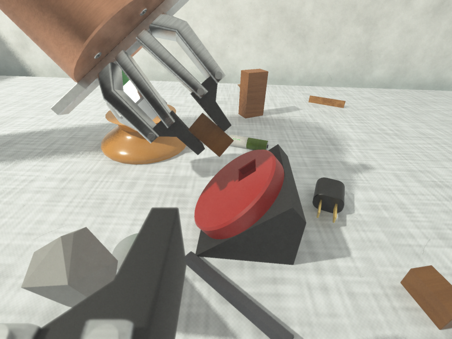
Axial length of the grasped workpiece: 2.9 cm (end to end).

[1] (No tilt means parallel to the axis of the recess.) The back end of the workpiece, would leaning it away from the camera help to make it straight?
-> No

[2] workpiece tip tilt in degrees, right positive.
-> 6

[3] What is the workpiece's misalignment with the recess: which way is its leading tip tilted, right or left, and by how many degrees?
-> Right, 6 degrees
